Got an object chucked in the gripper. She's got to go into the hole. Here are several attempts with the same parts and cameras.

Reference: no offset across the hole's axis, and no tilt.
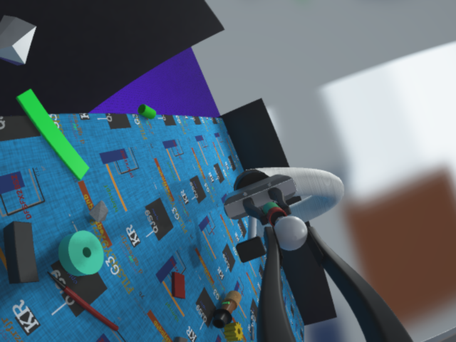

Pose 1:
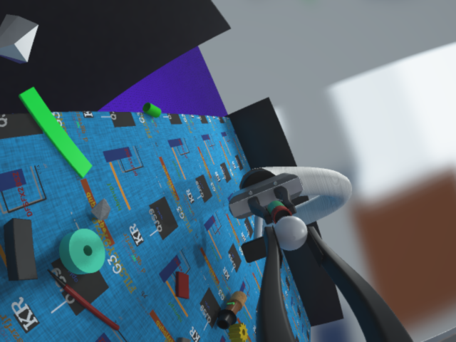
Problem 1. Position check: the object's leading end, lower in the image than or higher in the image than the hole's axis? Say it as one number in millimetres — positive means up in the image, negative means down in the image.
-2.3
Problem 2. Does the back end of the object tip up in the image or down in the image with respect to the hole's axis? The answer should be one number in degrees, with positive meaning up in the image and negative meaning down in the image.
0
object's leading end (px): (284, 223)
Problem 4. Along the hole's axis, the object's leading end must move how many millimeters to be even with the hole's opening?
Unclear from this far: probably 0 to 17 mm. A closer look would settle it.

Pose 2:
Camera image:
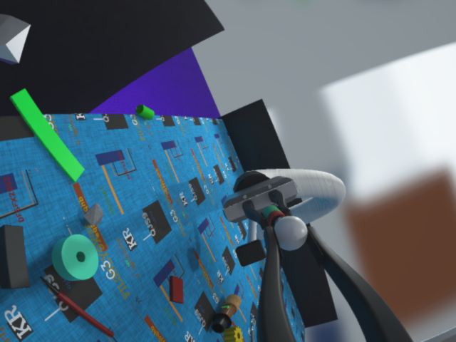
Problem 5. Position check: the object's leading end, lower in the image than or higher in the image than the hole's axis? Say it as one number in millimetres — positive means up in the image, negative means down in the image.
1.3
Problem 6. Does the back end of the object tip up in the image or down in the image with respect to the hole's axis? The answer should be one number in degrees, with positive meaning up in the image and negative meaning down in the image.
0
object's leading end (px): (282, 223)
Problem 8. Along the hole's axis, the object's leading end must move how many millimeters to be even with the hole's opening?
Unclear from this far: probably 0 to 14 mm. A closer look would settle it.

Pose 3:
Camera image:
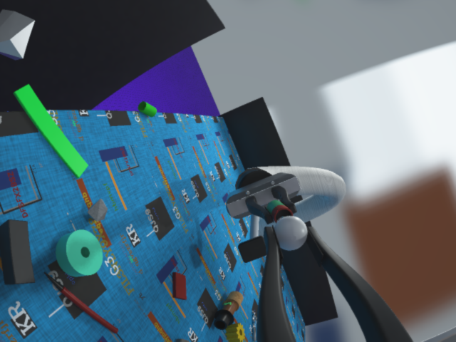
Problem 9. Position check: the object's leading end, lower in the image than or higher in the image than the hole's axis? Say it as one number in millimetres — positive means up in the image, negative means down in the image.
-2.9
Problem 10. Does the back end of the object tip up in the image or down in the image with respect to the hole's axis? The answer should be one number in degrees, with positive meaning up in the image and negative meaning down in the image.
0
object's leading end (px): (283, 223)
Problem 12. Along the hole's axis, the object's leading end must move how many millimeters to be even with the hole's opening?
Unclear from this far: probably 0 to 16 mm. A closer look would settle it.

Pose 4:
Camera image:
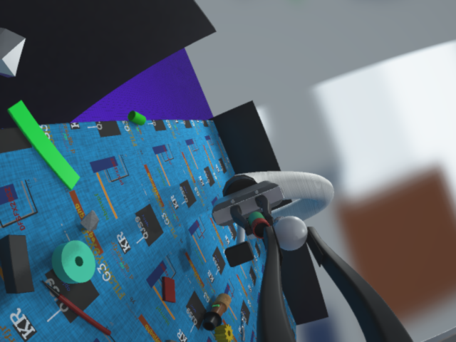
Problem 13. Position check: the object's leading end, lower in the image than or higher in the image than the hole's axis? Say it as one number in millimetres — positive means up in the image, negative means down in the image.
11.2
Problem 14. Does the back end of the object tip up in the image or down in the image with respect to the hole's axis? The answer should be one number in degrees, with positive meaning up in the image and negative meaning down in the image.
0
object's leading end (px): (280, 223)
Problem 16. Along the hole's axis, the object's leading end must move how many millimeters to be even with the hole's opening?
Unclear from this far: probably 8 to 30 mm. A closer look would settle it.
